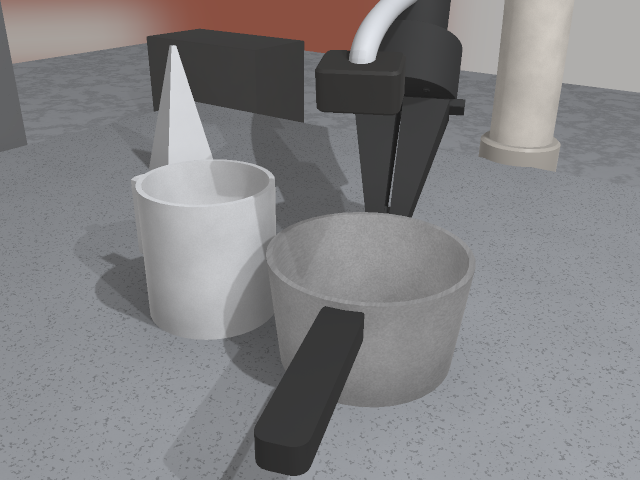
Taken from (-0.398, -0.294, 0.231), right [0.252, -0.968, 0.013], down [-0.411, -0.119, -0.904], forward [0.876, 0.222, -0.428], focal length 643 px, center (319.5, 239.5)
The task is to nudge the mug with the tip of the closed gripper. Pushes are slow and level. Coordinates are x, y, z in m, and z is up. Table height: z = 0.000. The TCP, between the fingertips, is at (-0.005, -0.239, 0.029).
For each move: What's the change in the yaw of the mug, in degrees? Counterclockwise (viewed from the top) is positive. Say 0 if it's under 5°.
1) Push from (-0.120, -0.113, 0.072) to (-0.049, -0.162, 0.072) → 61
